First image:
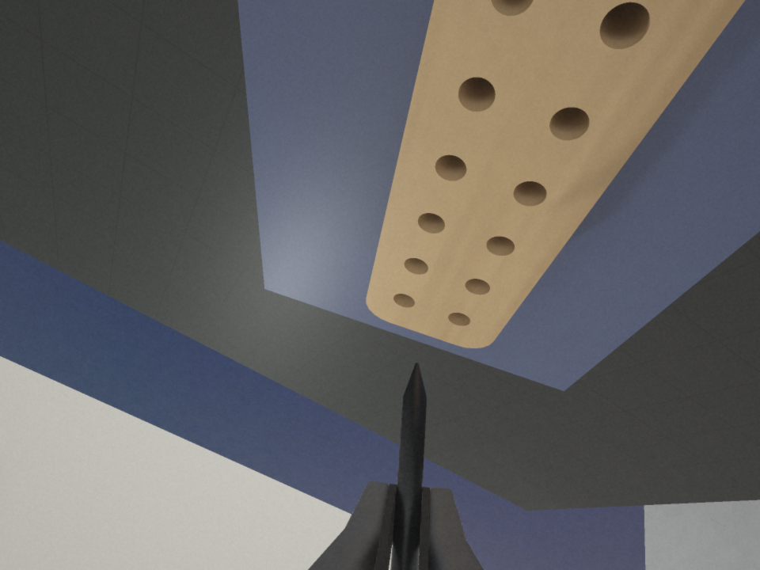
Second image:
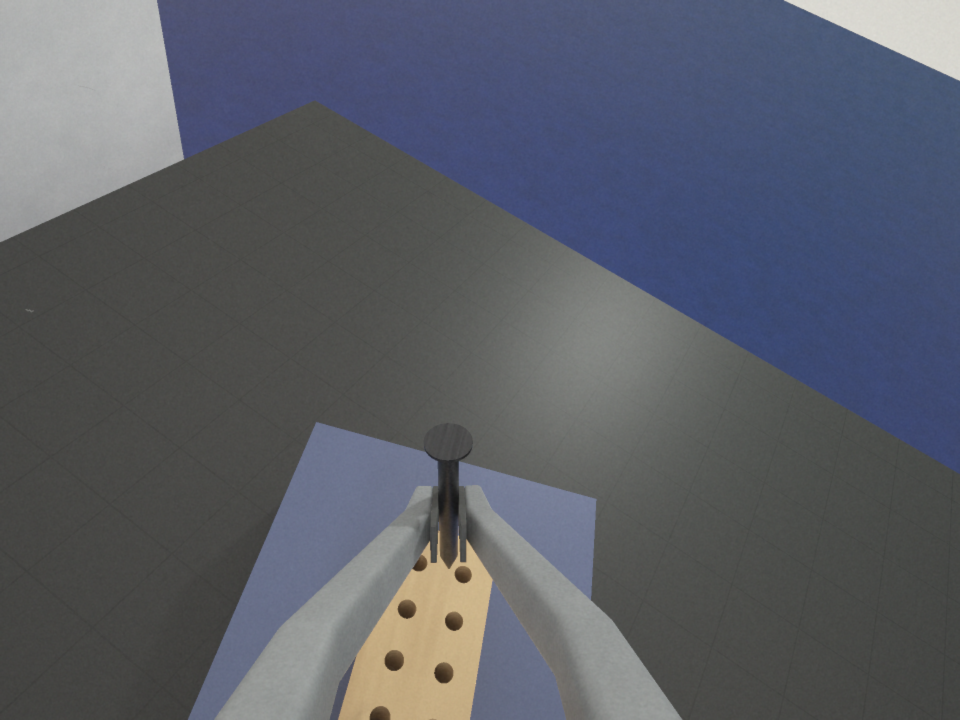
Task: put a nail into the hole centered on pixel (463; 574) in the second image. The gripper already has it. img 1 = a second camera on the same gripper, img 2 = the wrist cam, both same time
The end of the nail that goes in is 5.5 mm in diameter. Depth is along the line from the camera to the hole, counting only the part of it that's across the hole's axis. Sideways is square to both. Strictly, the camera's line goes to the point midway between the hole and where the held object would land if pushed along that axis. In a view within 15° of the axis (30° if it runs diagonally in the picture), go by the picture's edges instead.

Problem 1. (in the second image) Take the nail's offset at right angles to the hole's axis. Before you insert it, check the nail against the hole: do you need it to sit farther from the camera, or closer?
Farther
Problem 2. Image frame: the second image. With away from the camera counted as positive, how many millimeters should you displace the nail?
9.5 mm
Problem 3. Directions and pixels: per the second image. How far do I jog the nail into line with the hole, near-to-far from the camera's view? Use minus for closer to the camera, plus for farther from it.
+9.5 mm
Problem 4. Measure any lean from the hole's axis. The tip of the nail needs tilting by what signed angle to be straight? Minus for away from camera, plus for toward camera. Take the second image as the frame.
-4°
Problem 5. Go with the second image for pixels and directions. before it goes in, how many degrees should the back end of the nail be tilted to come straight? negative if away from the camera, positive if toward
+4°
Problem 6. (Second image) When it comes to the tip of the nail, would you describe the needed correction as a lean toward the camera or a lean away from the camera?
Away
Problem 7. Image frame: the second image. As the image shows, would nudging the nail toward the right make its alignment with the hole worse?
No
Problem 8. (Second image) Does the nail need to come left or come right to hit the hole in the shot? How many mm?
Right, 5.1 mm
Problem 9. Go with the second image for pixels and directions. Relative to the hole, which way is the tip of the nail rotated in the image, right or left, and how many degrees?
Right, 14 degrees
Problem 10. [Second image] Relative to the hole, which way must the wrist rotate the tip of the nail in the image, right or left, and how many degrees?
Left, 14 degrees
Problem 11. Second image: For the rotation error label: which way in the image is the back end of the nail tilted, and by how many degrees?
Left, 14°
